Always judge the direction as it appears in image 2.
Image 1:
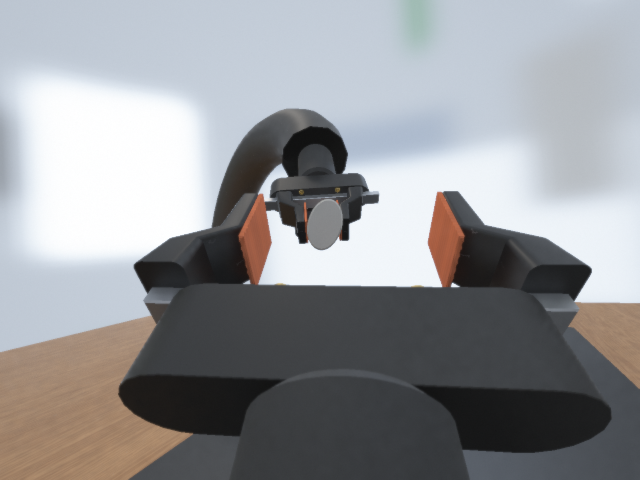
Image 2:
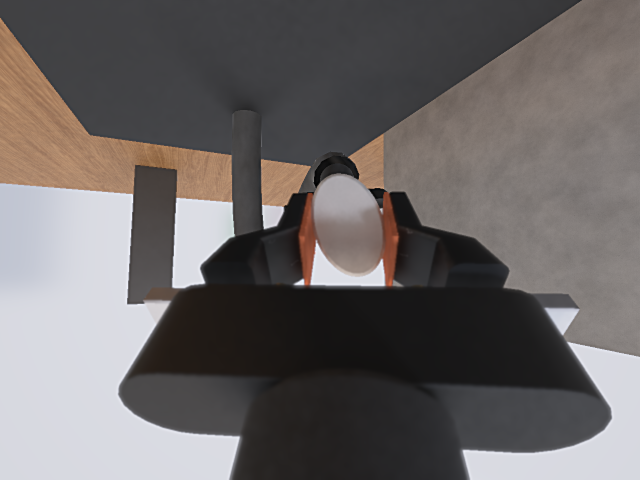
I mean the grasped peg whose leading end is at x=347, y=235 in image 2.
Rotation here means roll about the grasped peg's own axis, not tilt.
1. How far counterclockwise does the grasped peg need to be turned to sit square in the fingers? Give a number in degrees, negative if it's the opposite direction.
-18
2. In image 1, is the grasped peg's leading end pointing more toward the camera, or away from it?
toward
